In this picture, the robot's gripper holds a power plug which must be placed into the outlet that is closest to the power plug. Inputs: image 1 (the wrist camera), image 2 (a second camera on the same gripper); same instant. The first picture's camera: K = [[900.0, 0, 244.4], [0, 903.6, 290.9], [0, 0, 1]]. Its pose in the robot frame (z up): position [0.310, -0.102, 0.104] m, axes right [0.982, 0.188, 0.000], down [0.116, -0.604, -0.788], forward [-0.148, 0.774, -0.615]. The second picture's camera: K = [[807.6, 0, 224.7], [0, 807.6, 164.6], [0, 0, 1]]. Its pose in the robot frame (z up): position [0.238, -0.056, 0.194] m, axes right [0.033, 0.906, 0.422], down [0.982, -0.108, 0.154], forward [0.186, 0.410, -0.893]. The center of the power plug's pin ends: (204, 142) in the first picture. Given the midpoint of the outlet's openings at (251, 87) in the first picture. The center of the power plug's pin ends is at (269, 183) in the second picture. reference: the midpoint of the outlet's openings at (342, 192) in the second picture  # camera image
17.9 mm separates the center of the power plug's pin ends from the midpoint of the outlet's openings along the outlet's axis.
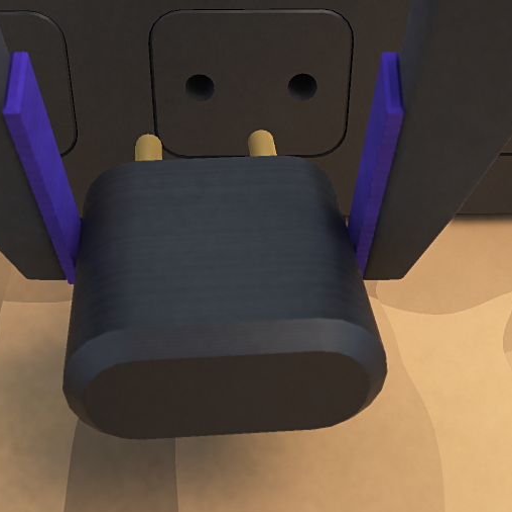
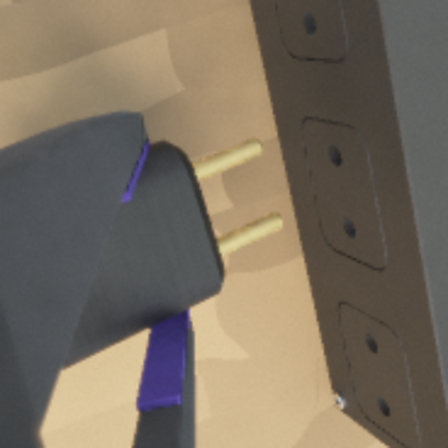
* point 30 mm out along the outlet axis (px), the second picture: (234, 234)
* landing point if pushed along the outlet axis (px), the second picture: (332, 159)
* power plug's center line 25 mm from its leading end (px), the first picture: (212, 222)
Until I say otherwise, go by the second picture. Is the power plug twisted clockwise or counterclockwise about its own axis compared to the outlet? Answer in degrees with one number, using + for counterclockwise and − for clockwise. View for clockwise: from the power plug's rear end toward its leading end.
0.0
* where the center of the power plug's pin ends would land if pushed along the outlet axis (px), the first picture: (206, 95)
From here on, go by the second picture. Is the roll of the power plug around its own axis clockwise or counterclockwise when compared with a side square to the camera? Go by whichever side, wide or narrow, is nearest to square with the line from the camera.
clockwise
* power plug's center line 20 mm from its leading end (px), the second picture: (195, 216)
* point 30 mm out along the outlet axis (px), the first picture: (255, 170)
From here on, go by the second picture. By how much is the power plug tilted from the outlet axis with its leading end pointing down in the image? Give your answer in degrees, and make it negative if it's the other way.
-3.5
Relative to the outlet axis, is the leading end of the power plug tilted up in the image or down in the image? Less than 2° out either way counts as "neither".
up
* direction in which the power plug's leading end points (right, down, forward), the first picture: [-0.08, -0.60, 0.79]
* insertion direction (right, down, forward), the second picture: [0.88, -0.31, 0.36]
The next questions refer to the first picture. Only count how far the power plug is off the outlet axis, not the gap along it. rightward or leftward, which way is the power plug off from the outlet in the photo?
leftward
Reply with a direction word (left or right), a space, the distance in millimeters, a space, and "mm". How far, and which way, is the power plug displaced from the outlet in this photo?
left 8.3 mm
